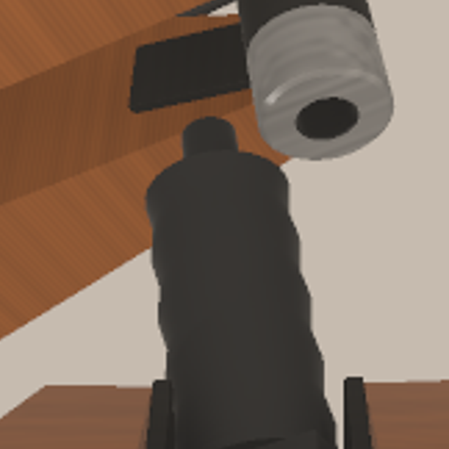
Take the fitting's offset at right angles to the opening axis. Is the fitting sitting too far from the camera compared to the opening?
No
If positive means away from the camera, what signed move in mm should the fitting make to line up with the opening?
+1 mm
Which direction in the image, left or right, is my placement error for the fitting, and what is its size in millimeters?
Left, 9 mm
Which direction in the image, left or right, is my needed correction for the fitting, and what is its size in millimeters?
Right, 9 mm
